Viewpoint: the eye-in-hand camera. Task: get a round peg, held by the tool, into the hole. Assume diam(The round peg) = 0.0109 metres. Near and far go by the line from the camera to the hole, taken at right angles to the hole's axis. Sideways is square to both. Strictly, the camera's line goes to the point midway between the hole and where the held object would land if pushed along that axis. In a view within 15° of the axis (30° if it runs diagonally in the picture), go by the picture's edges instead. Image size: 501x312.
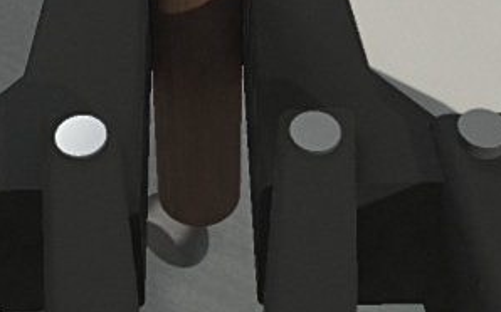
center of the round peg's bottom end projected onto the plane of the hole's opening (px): (162, 235)
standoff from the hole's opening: 10.0 mm
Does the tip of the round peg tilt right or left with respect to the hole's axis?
right
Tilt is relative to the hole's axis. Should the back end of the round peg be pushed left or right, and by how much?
Right, 26°
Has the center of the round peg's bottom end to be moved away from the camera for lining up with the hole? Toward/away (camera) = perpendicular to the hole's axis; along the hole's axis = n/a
yes
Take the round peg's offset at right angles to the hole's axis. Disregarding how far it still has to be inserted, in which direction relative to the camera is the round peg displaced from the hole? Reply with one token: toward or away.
toward
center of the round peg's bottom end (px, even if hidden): (199, 197)
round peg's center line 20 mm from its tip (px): (197, 92)
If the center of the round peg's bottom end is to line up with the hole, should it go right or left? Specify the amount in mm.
0.5 mm right
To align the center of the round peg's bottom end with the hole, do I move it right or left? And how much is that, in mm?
0.5 mm right
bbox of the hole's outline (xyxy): [138, 191, 209, 268]
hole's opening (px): (174, 229)
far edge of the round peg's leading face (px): (215, 174)
